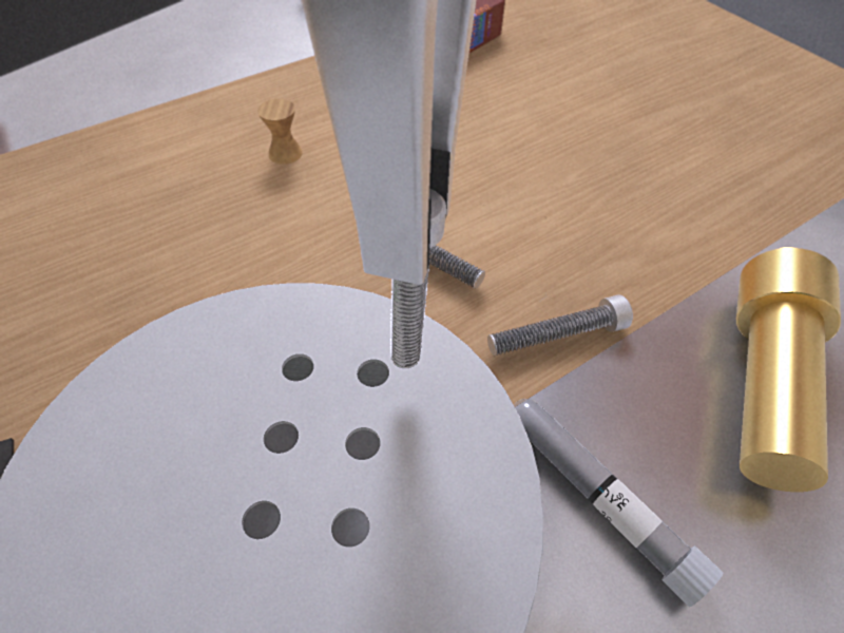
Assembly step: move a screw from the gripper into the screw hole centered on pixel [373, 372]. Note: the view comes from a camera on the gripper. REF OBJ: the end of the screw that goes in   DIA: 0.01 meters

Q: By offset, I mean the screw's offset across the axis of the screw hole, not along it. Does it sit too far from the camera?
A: No.
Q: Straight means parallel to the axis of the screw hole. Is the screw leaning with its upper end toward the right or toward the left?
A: Its upper end is leaning toward the right.
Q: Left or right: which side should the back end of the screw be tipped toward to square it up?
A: Left
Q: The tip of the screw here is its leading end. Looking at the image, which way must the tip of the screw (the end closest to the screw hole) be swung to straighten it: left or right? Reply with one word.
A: right
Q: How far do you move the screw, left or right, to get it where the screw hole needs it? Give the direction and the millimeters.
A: 11.1 mm left
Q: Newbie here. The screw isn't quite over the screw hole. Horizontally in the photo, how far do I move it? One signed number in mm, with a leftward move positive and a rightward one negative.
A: +11.1 mm
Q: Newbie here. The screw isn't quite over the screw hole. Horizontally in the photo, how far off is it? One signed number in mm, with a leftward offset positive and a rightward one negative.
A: -11.1 mm
